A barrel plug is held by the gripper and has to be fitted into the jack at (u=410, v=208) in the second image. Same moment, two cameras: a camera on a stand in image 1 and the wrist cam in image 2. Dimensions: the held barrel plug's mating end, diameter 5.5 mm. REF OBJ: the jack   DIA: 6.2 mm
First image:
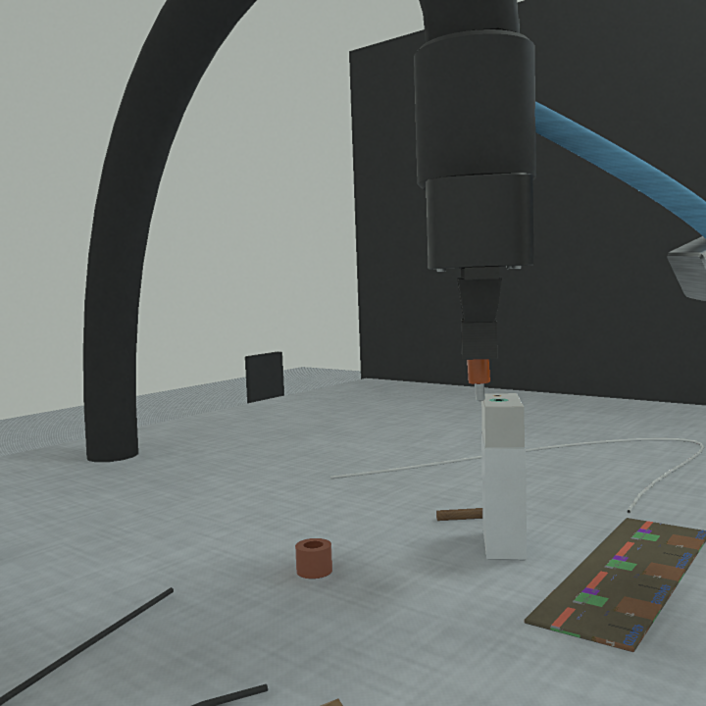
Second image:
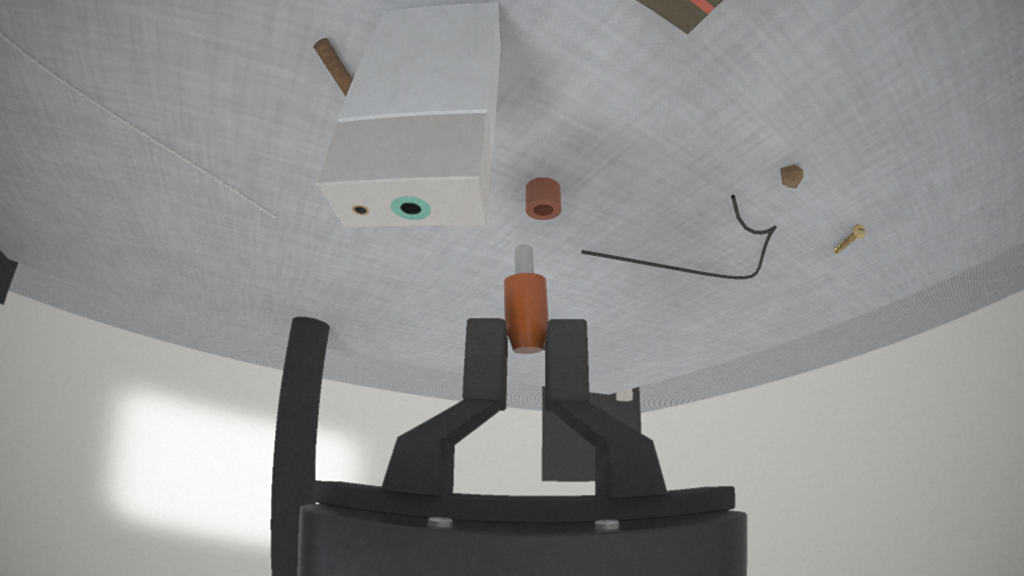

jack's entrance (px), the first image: (498, 400)
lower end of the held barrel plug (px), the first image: (480, 400)
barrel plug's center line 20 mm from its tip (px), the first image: (478, 366)
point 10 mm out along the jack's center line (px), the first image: (498, 384)
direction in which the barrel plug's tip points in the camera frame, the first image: [0.09, 0.98, 0.15]
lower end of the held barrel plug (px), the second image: (523, 247)
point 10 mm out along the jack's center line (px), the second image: (405, 238)
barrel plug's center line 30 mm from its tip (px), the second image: (527, 346)
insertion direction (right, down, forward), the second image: [0.02, -0.91, 0.42]
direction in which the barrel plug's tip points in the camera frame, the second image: [-0.03, -0.93, 0.38]
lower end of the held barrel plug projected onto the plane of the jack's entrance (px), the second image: (523, 231)
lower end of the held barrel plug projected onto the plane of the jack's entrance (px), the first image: (480, 410)

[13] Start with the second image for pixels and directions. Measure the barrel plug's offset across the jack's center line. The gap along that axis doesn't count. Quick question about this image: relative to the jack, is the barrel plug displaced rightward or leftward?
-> It's displaced rightward.

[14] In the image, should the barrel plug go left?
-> Yes

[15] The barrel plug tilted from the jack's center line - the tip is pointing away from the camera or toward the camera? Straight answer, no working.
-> toward

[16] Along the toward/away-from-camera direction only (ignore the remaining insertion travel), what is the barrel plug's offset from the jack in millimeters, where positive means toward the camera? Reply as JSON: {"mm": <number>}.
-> {"mm": -7}

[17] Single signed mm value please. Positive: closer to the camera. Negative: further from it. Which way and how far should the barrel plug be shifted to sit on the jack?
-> 7

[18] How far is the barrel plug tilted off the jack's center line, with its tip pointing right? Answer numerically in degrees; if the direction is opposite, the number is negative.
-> -3.1

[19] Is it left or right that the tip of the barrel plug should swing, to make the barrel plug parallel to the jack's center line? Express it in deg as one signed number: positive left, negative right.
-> -3.1

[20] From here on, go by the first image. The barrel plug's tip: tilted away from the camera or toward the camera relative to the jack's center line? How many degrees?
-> away, 2.9°
